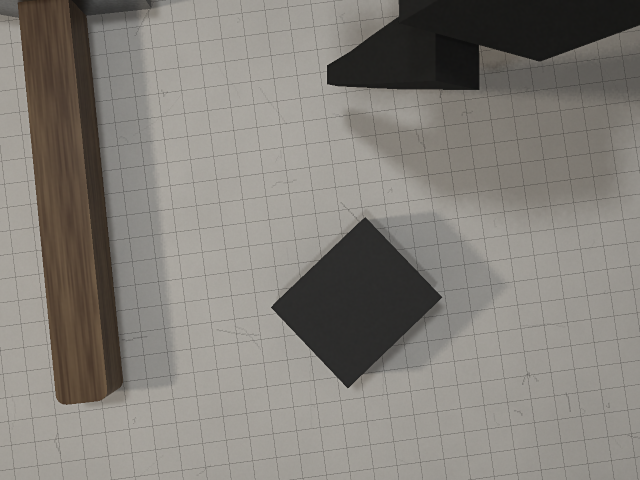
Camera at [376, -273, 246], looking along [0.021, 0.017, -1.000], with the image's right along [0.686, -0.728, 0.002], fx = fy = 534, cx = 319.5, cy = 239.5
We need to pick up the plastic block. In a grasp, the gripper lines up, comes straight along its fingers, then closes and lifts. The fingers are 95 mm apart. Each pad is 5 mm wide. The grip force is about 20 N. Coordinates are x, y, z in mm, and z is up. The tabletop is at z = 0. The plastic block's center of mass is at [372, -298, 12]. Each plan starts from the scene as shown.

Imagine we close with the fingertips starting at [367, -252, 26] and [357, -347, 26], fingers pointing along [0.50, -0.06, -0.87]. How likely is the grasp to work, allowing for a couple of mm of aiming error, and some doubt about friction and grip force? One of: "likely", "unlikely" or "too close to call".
too close to call

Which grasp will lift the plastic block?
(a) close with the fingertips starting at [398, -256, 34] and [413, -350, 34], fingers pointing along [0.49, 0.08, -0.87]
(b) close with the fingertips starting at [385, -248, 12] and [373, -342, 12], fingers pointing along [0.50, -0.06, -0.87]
(b)

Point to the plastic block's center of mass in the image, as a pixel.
[354, 300]

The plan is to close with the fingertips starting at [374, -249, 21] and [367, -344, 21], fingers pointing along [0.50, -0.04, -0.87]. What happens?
It's held firmly, and lifts cleanly.

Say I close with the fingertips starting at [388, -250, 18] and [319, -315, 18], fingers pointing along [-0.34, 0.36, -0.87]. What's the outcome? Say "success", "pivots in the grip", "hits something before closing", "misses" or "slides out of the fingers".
slides out of the fingers

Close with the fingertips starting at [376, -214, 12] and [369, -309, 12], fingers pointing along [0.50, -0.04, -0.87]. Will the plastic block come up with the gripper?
No.

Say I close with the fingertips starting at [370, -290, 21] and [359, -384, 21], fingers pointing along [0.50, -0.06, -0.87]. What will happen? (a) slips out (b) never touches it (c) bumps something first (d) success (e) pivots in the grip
c

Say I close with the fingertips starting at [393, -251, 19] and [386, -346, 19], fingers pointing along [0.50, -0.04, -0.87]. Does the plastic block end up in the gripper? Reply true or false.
true

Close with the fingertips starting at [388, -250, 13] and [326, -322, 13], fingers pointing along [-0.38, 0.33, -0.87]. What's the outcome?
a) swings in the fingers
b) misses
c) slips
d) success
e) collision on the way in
c
